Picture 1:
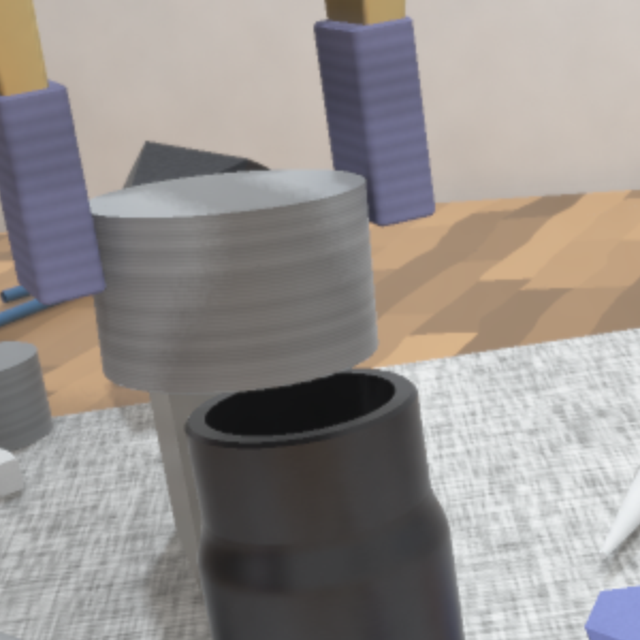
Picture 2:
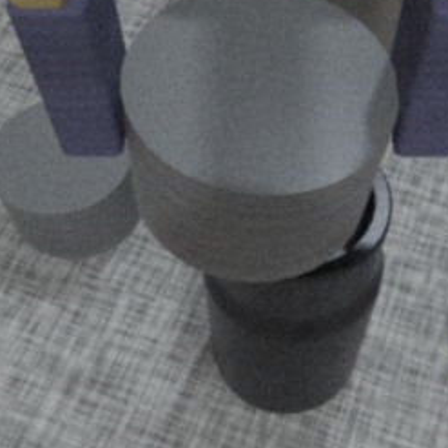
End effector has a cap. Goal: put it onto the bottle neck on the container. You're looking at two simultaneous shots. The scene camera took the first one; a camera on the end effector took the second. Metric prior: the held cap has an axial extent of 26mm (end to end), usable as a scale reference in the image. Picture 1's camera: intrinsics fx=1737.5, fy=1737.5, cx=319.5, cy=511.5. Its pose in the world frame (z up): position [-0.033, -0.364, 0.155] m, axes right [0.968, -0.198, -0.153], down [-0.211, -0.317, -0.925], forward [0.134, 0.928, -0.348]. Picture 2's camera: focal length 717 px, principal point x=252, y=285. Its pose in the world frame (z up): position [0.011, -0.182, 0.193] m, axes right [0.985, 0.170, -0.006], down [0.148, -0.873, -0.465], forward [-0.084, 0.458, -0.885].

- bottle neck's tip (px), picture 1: x=299, y=403
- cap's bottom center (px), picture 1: x=241, y=357
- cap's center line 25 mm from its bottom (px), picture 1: x=224, y=195
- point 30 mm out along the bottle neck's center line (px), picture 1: x=269, y=218
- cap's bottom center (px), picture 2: x=250, y=180
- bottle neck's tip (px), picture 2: x=298, y=197
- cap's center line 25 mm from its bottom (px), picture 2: x=261, y=82
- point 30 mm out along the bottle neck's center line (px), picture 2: x=307, y=91
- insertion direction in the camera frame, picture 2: [0.01, 0.47, 0.89]
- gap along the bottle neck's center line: 10.7 mm
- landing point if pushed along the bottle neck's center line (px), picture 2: x=250, y=213
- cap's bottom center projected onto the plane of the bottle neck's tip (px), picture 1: x=252, y=423
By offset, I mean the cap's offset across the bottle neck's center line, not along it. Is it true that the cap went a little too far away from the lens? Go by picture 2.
No
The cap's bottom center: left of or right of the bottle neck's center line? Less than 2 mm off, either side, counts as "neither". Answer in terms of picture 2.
left
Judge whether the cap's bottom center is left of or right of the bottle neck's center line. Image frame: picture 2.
left
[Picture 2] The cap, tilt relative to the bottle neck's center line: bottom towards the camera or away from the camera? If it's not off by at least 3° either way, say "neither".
neither
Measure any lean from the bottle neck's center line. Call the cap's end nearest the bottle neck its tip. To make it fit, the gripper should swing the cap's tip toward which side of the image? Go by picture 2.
Right
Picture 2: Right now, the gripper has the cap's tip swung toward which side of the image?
Left
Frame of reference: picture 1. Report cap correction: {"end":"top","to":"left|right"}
{"end":"top","to":"left"}
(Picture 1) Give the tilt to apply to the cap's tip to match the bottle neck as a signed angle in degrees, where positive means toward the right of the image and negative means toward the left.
+4°
